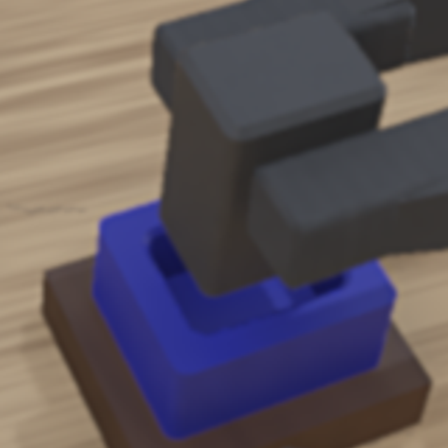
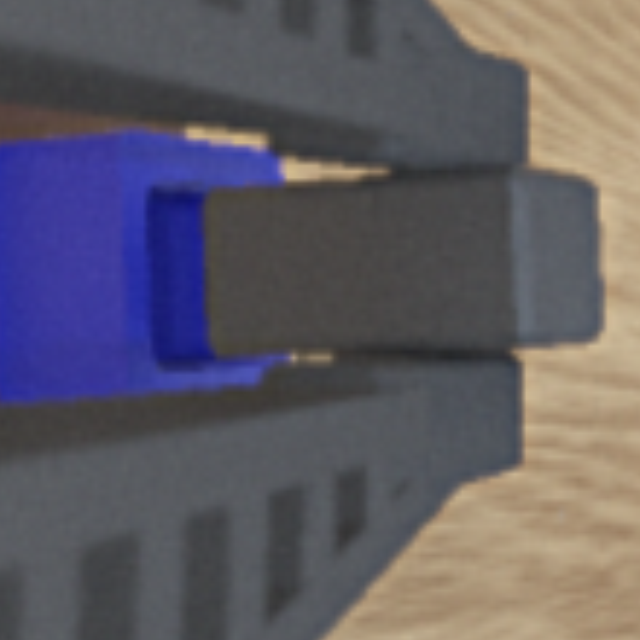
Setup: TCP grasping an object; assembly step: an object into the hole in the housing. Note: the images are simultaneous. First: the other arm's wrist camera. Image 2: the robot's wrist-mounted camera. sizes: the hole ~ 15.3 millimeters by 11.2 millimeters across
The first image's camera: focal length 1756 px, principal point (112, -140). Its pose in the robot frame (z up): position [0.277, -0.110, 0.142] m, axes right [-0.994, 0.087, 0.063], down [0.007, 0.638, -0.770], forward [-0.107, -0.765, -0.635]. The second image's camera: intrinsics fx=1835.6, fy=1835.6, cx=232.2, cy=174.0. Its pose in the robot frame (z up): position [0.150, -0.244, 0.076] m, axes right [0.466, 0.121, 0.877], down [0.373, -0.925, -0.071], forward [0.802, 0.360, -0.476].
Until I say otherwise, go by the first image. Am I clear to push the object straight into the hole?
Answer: Yes. It's lined up and straight, so push it straight in.

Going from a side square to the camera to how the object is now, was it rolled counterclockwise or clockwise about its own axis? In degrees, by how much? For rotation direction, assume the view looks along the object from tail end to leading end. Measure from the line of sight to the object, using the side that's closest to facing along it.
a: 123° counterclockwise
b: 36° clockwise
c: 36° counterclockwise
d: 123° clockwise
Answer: c

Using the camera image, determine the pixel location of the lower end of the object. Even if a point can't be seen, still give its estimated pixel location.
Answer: (252, 234)

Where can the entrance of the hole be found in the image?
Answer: (246, 258)

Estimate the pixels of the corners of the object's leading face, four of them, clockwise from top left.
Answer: (163, 217), (293, 176), (343, 252), (209, 297)

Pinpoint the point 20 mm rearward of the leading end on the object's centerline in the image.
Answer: (281, 77)

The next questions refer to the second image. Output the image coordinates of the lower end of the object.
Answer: (253, 273)

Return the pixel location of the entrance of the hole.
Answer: (212, 275)

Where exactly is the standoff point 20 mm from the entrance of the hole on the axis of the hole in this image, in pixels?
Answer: (499, 260)

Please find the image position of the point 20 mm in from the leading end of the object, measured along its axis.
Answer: (548, 258)

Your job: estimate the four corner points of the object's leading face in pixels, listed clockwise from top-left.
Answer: (200, 199), (296, 207), (301, 340), (206, 346)

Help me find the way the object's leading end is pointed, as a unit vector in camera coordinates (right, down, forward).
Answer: [-0.88, 0.07, 0.48]

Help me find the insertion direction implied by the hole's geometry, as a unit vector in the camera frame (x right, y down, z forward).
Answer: [-0.88, 0.07, 0.48]

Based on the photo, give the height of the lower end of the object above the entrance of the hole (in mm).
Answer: 3.2 mm

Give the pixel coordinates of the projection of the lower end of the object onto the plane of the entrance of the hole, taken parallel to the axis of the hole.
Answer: (210, 275)

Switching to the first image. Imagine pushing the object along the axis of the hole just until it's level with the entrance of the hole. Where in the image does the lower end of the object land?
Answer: (248, 257)
